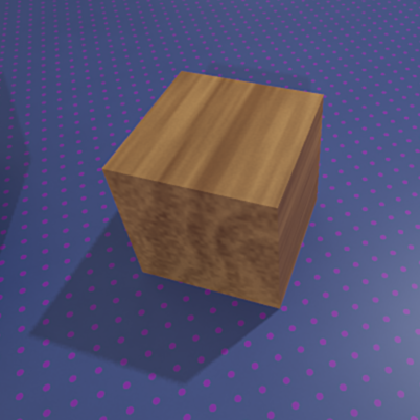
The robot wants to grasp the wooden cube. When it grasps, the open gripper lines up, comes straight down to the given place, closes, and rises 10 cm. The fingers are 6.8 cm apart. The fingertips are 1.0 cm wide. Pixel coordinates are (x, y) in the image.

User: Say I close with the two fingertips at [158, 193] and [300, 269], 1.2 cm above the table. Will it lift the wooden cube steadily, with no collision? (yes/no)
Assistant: yes
